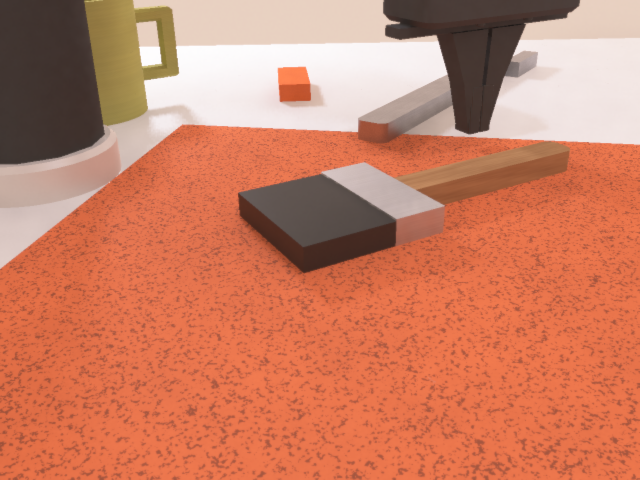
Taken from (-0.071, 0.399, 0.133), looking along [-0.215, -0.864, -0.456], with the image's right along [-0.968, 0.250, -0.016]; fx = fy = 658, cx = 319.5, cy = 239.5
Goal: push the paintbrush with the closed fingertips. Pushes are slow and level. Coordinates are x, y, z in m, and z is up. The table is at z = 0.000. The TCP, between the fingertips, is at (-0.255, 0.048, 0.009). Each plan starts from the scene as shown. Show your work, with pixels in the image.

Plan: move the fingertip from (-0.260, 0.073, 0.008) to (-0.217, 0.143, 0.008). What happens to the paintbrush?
Center of mass: (392, 197)
Path: (499, 142) to (488, 197)
Looking along the push, its line passes 0.044 m left of the center of mass.
Pushing on the left turns it clockwise.
Answer: It slides, and turns clockwise by about 30° (seen from above).

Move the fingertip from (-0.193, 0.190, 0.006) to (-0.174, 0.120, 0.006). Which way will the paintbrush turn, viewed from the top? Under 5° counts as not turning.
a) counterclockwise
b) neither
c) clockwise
Center of mass: (392, 197)
Path: (489, 253) to (386, 193)
The line of the push goes through the center of mass.
That leaves almost no lever to turn it.
Answer: b

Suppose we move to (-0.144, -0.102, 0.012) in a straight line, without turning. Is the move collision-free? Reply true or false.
Path of the gripper's tip: (471, 129) to (251, 81)
Height above the table: 0.009 m to 0.012 m
After 0.036 m, a finger hits the wrench at (405, 113).
Answer: false

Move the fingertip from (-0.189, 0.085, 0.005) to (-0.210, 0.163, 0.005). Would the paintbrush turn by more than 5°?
Center of mass: (392, 197)
Path: (389, 168) to (494, 223)
Looking along the push, its line passes 0.024 m left of the center of mass.
Pushing on the left turns it clockwise.
Answer: Yes.

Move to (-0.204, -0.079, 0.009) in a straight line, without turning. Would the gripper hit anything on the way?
Path of the gripper's tip: (471, 129) to (335, 86)
Height above the table: 0.009 m to 0.009 m
After 0.037 m, a finger hits the wrench at (412, 109).
Answer: Yes
